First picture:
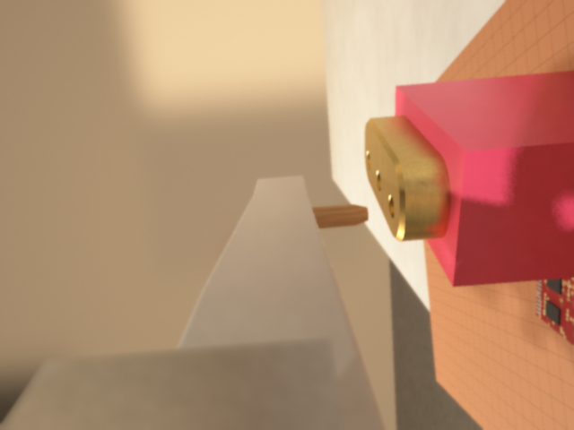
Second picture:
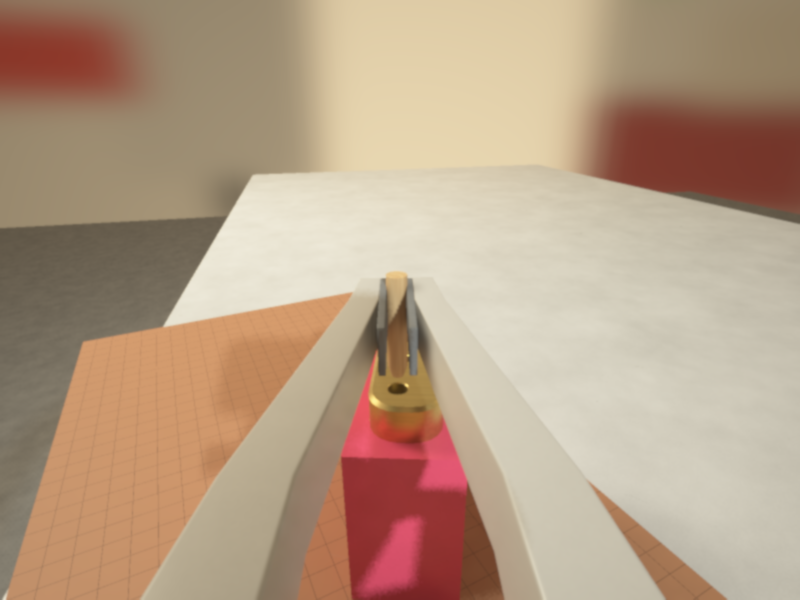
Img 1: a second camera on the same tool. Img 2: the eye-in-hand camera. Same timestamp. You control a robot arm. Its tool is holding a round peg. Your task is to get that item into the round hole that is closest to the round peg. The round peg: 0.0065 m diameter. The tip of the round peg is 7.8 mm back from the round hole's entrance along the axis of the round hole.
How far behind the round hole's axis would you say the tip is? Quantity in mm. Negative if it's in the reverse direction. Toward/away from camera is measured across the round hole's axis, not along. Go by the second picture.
-3.7
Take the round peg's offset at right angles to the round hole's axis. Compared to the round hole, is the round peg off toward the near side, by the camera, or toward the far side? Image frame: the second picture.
Toward the near side, 3.7 mm.
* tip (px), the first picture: (367, 213)
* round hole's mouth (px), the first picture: (391, 207)
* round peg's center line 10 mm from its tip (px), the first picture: (333, 216)
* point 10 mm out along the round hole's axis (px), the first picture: (358, 209)
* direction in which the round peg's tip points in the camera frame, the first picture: [1.00, -0.08, -0.02]
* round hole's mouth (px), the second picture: (397, 388)
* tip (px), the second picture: (397, 374)
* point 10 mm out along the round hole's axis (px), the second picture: (397, 363)
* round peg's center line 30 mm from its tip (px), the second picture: (396, 289)
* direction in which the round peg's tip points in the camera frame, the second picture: [0.01, 0.92, 0.39]
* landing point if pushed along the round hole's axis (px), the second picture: (398, 394)
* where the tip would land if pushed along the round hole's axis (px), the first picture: (394, 211)
